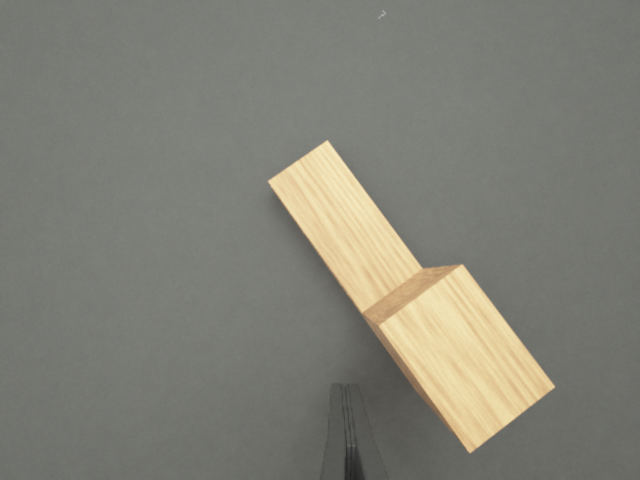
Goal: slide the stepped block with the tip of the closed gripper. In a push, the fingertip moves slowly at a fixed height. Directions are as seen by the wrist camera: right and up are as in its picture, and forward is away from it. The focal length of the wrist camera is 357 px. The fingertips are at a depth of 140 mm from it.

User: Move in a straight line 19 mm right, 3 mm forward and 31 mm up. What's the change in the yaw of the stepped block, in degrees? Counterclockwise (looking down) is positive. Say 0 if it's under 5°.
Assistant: 0

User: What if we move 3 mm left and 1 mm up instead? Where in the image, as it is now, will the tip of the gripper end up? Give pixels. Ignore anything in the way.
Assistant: (335, 399)

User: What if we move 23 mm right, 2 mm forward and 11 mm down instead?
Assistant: (401, 427)
